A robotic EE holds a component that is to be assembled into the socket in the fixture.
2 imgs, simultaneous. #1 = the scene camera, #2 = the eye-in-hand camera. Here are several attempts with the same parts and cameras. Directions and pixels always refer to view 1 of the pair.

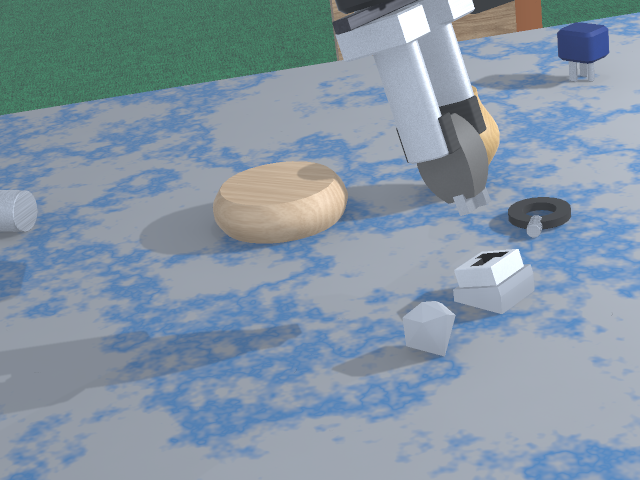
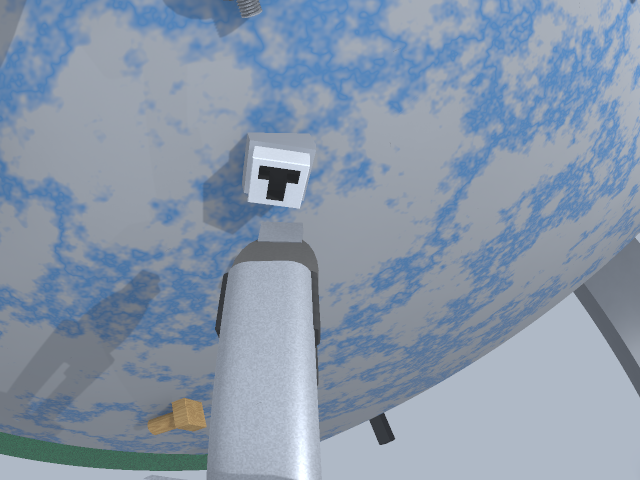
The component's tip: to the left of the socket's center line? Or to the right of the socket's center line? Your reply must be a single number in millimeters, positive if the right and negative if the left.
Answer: 0.7

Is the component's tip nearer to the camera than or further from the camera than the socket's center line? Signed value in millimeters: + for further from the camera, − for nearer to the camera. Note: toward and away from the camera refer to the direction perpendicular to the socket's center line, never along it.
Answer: -5.1

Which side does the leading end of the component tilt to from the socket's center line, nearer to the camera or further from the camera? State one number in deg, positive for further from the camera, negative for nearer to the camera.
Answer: -2

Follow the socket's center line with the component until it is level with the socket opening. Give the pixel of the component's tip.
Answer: (488, 261)

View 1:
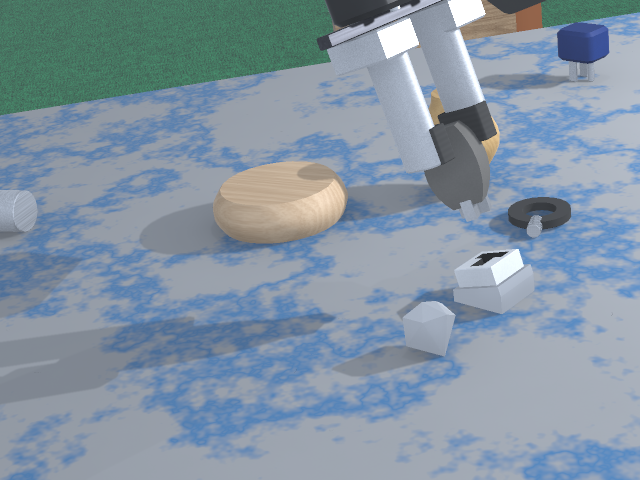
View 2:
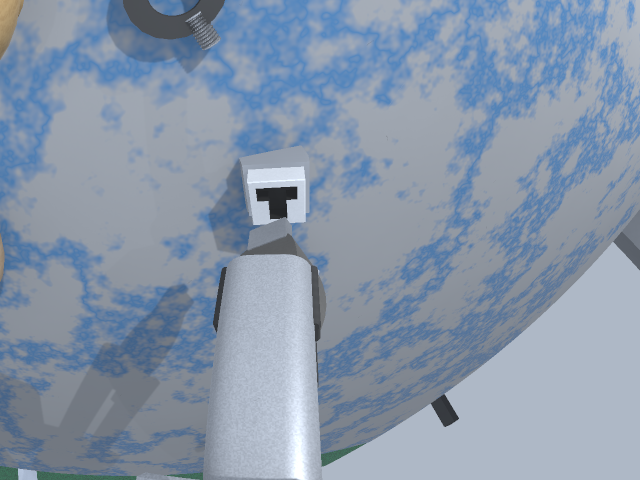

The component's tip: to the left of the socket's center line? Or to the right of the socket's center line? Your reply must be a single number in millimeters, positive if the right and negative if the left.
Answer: 1.3

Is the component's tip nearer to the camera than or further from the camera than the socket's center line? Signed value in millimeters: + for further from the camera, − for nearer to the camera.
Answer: 1.7

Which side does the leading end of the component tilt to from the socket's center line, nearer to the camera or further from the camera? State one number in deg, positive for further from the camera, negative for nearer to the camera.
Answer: -2

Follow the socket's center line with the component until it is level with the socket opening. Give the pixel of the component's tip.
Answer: (488, 257)

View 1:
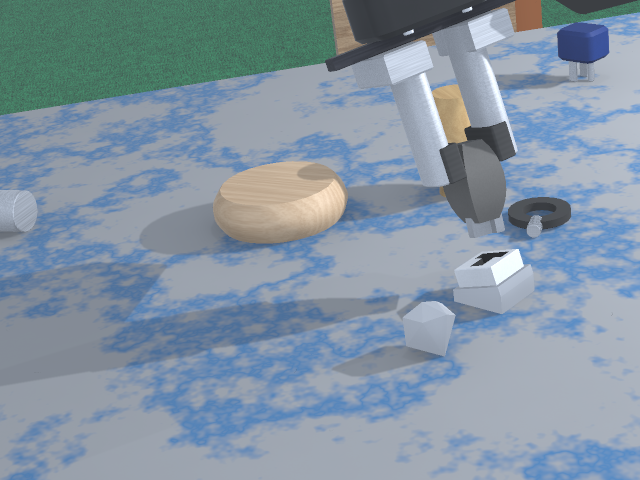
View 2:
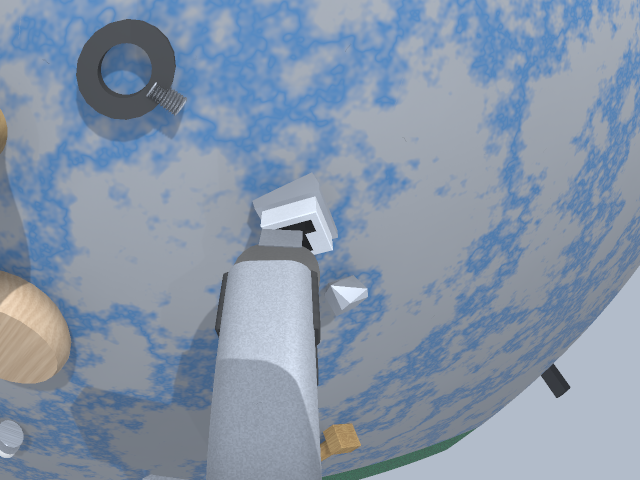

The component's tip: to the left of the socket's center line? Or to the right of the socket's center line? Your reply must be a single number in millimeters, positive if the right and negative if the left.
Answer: 3.2

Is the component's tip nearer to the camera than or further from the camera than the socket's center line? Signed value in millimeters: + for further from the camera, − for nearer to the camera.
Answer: 8.6

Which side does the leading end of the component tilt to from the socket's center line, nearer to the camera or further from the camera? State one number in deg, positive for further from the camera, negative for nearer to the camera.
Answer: -6

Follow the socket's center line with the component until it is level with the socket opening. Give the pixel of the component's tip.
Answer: (490, 252)
